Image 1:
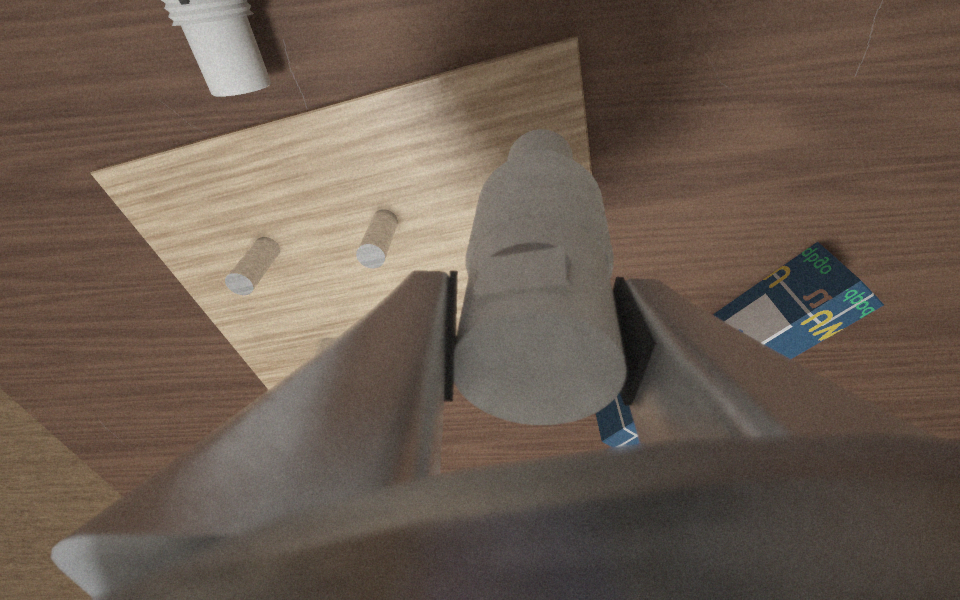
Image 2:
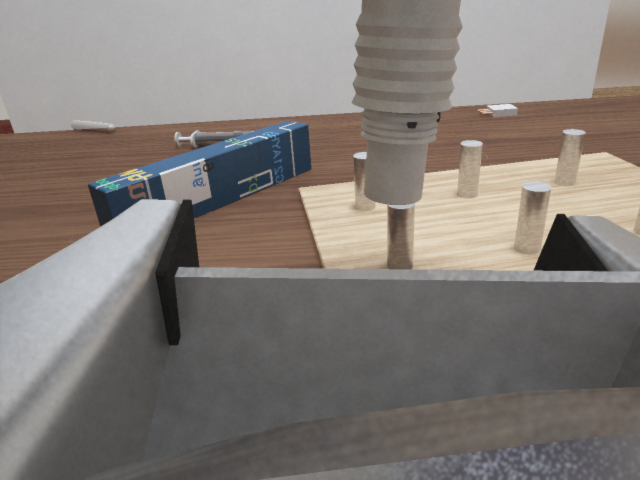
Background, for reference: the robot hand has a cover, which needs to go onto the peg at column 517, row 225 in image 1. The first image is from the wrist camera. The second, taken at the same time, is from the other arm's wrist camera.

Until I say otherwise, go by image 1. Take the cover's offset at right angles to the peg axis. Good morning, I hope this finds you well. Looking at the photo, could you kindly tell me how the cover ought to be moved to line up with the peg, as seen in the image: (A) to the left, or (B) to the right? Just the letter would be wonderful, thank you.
A
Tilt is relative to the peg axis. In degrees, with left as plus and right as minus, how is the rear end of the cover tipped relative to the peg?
+5°
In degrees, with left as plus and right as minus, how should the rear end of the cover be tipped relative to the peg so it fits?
-5°
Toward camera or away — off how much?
27.6 mm toward the camera.
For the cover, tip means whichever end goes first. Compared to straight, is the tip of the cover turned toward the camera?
Yes
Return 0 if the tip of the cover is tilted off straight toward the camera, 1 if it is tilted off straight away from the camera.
0
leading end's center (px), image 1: x=539, y=161
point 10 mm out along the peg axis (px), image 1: x=518, y=239
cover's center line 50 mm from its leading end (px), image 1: x=538, y=265
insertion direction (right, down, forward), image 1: [0.02, -0.62, 0.79]
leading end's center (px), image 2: x=392, y=195
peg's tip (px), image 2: x=401, y=203
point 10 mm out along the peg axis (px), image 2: x=401, y=179
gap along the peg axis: 15.7 mm
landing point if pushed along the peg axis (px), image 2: x=392, y=237
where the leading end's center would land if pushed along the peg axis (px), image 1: x=535, y=143
